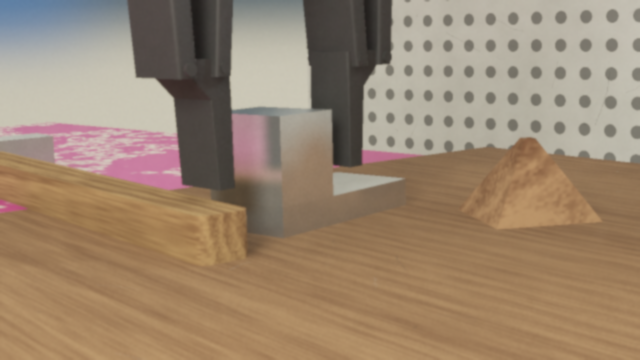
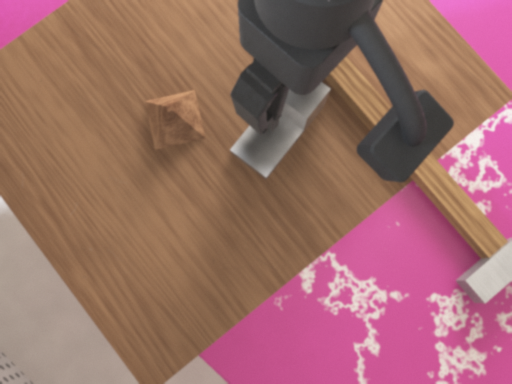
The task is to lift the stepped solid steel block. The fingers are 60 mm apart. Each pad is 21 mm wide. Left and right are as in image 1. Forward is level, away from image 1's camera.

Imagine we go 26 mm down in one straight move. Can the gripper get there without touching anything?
No.
